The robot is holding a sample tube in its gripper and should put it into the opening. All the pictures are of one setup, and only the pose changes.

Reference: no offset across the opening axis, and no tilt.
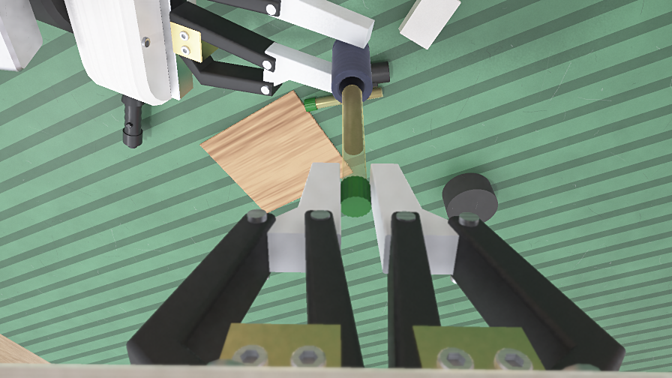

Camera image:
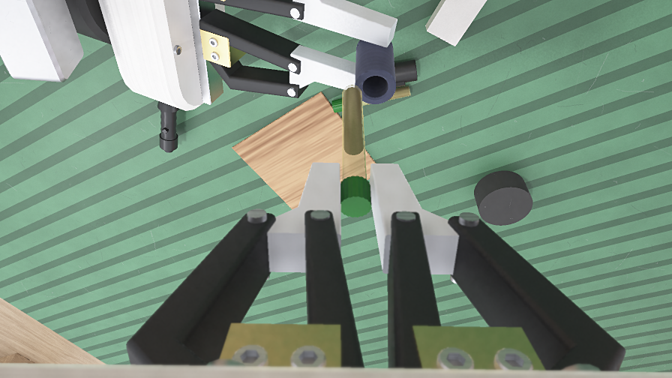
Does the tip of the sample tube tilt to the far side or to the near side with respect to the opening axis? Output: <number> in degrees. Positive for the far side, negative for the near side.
0

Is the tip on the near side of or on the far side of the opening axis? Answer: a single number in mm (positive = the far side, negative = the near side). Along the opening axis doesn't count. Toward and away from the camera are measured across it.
-0.8

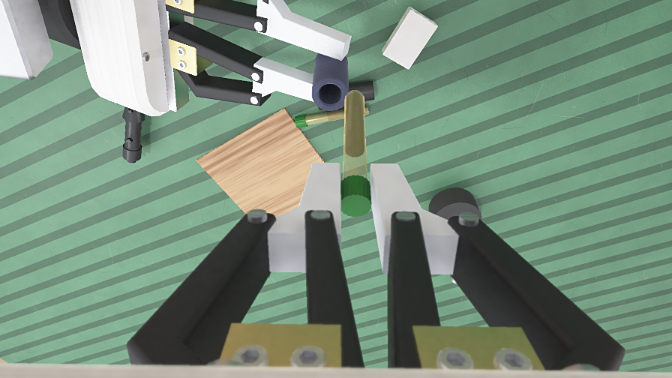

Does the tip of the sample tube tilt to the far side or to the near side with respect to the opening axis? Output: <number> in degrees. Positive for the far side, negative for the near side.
-1

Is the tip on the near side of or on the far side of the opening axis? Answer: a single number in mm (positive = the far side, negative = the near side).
-9.3

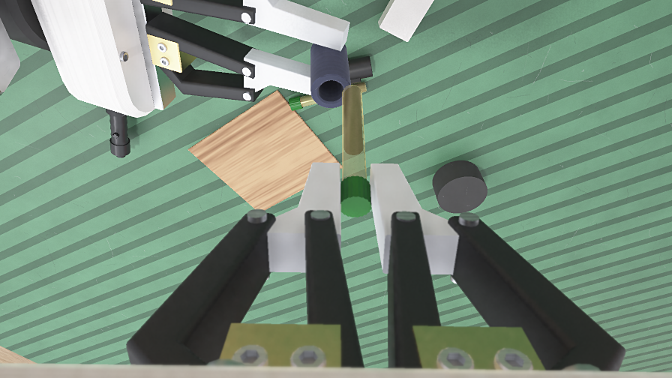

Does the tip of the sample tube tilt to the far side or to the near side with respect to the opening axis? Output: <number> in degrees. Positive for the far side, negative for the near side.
2

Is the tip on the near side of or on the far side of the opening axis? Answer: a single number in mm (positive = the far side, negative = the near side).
-1.6

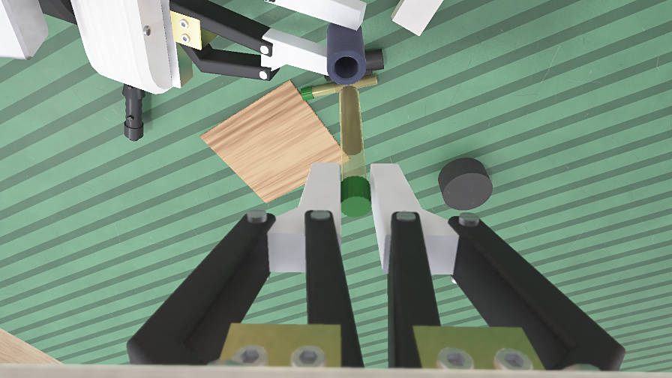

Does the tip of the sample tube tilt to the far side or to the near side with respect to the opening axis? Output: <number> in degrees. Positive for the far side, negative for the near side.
0

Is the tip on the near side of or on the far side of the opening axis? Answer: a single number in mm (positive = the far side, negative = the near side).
1.5

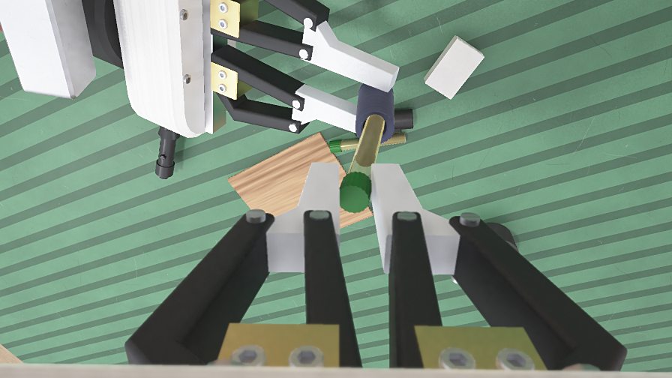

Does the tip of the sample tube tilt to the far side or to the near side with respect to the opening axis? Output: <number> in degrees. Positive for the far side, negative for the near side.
9

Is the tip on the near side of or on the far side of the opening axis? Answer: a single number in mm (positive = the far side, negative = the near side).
-3.9
